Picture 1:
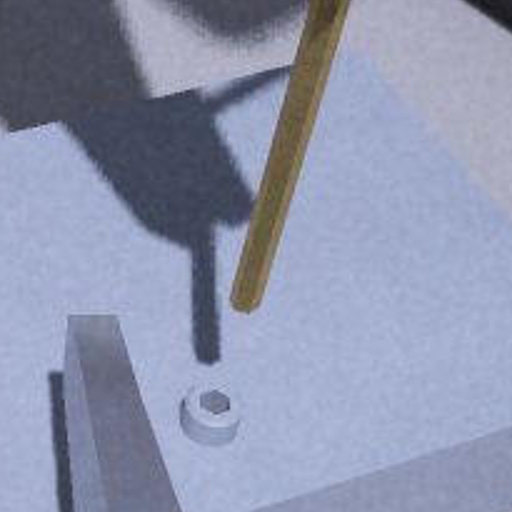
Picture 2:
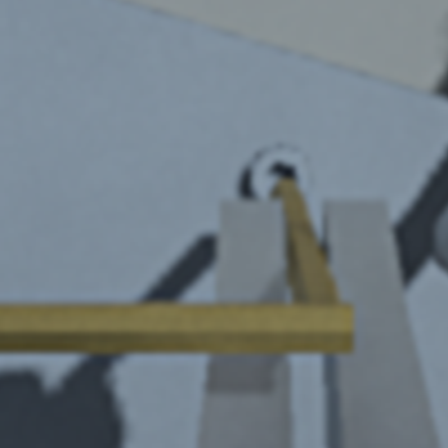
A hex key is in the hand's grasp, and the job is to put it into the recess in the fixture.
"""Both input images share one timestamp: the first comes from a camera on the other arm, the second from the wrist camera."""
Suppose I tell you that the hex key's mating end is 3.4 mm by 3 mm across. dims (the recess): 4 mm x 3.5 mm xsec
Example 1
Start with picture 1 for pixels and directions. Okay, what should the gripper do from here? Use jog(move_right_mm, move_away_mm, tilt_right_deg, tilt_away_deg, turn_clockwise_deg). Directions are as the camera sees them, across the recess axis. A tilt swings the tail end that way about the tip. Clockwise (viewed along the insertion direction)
jog(-0.1, 0.0, 0, 0, 17)

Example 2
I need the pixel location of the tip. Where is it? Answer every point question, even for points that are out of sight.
[243, 304]

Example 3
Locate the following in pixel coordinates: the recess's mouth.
[215, 402]

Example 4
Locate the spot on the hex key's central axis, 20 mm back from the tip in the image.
[283, 166]

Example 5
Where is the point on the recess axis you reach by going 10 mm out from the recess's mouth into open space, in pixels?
[231, 345]

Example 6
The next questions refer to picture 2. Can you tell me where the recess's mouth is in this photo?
[281, 179]

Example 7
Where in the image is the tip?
[285, 193]

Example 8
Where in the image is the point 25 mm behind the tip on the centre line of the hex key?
[293, 221]

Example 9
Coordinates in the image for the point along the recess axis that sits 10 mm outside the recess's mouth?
[283, 188]

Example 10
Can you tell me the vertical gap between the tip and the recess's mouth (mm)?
16.9

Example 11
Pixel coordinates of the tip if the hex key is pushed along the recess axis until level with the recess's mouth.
[281, 178]

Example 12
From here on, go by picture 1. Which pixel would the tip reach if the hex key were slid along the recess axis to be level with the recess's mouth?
[215, 402]
